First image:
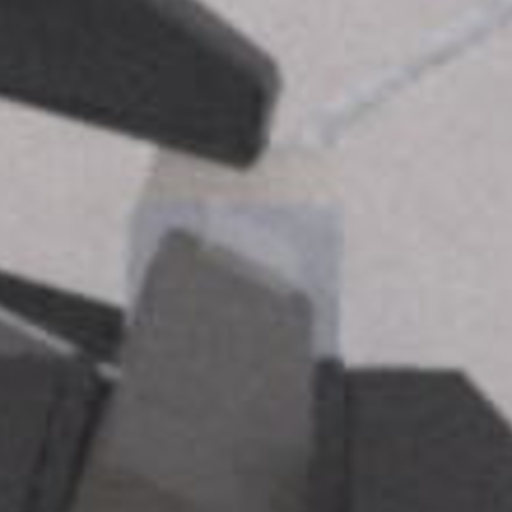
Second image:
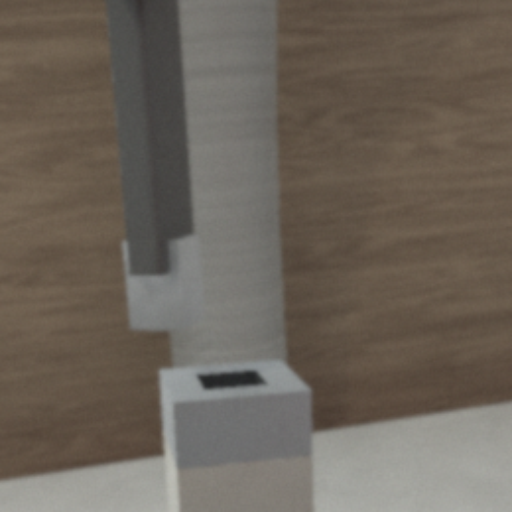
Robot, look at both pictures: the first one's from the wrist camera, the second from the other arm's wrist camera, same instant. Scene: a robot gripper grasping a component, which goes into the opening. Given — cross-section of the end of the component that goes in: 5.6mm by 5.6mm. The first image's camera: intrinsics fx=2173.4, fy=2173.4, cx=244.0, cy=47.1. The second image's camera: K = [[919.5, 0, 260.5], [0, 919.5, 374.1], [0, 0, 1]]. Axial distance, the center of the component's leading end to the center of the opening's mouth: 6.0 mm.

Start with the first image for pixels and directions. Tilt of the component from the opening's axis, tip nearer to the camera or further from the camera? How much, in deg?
Further, 1°
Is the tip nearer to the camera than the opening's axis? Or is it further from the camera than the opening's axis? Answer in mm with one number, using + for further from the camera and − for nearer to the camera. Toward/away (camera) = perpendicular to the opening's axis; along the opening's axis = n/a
-5.9
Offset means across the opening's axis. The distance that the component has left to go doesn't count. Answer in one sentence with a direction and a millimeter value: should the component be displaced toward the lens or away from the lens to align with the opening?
It should be displaced 5.9 mm away from the lens.
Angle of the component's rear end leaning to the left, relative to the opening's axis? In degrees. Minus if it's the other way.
0
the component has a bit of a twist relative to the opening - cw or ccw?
cw
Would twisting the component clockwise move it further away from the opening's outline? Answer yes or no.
Yes
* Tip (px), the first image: [233, 263]
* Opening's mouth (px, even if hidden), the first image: [232, 331]
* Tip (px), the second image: [168, 324]
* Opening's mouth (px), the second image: [231, 379]
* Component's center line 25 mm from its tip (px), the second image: [147, 55]
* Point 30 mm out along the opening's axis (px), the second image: [216, 65]
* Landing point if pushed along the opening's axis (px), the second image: [172, 383]
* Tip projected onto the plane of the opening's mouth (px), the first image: [238, 237]
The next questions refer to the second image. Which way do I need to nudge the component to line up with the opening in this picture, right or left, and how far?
Right, 5.9 mm
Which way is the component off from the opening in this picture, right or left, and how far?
Left, 5.9 mm
